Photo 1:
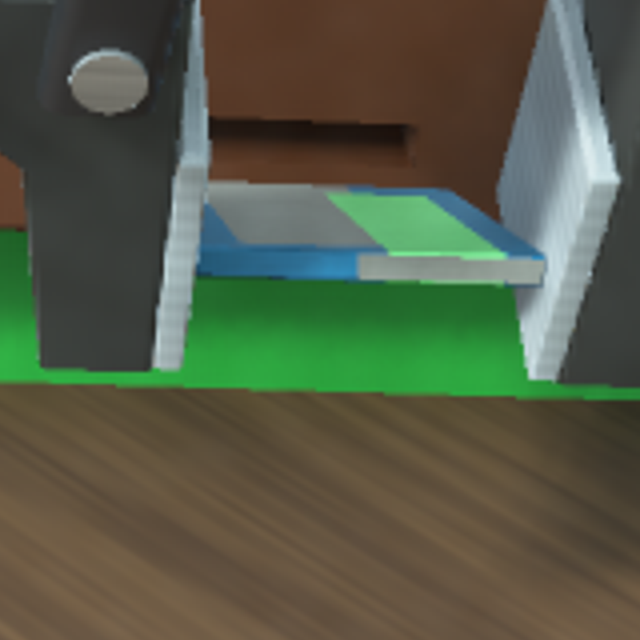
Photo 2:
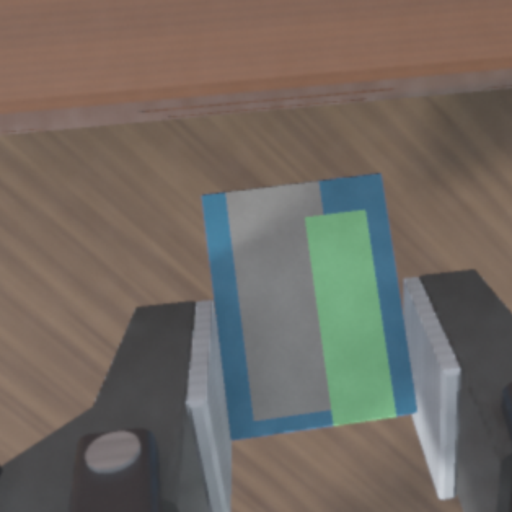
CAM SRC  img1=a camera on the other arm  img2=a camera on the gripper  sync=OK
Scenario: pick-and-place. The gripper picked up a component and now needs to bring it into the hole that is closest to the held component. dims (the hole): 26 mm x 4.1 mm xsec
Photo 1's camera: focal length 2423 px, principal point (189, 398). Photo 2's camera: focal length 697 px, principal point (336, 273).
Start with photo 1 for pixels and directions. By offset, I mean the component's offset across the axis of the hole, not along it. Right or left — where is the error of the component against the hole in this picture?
Right
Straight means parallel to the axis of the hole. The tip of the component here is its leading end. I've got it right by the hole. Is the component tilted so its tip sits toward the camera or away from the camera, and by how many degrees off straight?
Tip away from the camera, 17.9°
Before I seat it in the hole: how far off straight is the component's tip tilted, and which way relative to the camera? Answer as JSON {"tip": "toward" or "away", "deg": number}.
{"tip": "away", "deg": 17.9}
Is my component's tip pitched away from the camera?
Yes.
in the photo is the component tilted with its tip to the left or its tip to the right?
left
